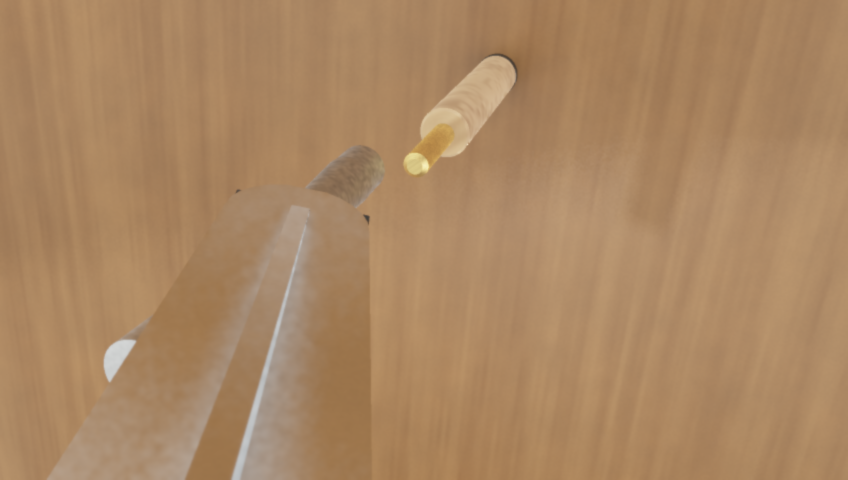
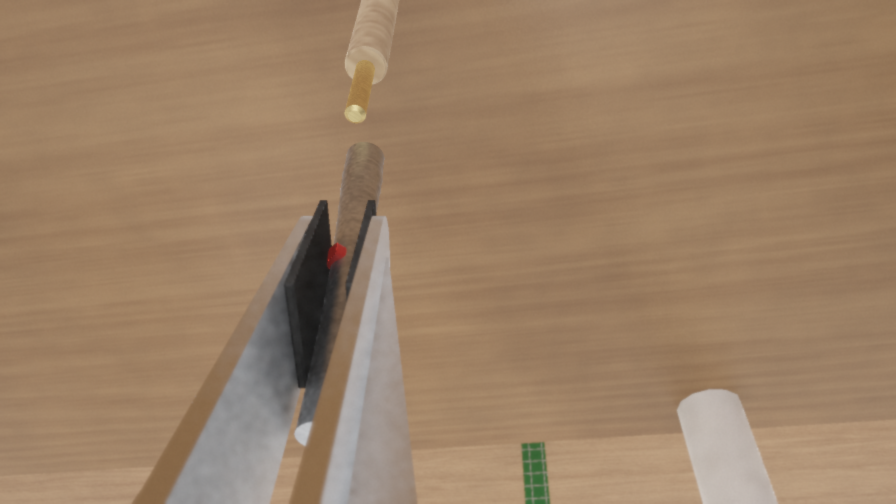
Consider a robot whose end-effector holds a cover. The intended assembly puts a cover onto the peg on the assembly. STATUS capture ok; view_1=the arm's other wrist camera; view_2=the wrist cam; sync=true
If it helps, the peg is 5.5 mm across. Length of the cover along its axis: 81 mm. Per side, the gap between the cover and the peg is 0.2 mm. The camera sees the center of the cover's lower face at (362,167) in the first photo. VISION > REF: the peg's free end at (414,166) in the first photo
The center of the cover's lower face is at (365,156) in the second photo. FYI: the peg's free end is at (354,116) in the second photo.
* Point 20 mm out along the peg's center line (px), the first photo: (385,199)
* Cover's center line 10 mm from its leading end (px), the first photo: (345,183)
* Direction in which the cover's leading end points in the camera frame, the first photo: [0.28, -0.40, 0.87]
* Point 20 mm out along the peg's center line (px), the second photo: (344,163)
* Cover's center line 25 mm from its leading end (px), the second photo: (356,220)
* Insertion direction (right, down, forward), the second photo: [0.02, -0.70, 0.71]
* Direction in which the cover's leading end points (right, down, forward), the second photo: [0.00, -0.71, 0.71]
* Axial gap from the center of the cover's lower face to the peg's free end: 3.6 mm
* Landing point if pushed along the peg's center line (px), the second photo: (367,148)
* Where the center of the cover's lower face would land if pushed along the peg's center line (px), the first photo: (368,162)

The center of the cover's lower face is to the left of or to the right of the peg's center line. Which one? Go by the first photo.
Left

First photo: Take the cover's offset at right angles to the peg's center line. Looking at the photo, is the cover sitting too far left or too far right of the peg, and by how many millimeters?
Too far left, 10.2 mm

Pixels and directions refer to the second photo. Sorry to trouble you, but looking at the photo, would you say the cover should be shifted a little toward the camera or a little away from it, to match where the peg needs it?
toward

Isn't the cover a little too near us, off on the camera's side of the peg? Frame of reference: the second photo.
No
